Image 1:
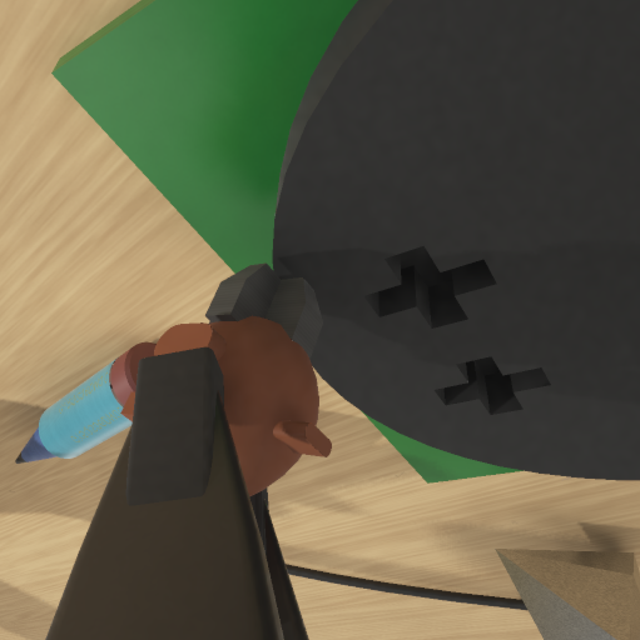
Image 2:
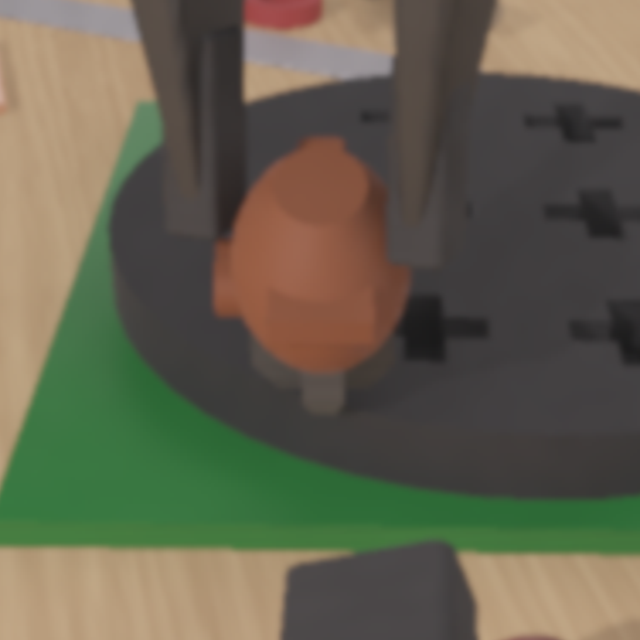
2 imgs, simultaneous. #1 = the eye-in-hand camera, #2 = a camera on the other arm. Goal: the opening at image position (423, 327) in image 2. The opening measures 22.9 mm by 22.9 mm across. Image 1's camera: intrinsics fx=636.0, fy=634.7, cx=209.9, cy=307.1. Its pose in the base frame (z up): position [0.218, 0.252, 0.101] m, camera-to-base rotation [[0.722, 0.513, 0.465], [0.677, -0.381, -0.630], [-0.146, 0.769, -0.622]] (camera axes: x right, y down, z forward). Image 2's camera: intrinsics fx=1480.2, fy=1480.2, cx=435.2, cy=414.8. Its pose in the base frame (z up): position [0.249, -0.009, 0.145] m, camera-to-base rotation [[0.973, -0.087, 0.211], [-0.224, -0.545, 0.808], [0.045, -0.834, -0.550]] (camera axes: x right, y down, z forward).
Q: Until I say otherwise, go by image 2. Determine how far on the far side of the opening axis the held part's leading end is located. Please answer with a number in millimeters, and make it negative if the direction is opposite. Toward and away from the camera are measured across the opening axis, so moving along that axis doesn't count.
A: -23.0
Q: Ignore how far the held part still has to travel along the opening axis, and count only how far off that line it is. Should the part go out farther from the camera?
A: Yes
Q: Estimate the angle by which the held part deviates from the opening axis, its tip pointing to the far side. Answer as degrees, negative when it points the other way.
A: +17
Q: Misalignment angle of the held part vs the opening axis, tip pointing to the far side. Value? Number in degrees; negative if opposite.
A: +17
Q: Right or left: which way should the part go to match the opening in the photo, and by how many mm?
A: Right, 16.1 mm
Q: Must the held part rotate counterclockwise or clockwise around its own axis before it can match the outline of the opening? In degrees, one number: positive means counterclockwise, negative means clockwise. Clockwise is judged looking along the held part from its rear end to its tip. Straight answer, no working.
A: -1
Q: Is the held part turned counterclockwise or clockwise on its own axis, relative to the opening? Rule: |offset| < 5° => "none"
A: none
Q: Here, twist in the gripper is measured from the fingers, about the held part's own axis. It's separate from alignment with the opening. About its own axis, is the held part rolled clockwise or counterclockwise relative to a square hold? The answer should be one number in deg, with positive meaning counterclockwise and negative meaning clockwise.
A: +20
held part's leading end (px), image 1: (278, 286)
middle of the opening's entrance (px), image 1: (428, 290)
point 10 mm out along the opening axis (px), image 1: (431, 332)
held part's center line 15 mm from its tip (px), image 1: (251, 353)
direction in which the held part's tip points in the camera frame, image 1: [0.38, -0.81, 0.45]
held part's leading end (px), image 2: (324, 379)
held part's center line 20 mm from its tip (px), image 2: (322, 289)
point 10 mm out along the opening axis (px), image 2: (426, 275)
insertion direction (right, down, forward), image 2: [-0.04, 0.83, 0.55]
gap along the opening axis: 3.3 mm
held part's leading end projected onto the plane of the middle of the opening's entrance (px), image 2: (324, 396)
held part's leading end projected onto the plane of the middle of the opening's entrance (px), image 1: (279, 274)
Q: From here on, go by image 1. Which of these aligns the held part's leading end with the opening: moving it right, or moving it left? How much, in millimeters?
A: 27.7 mm right
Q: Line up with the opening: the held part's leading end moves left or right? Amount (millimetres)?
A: 27.7 mm right
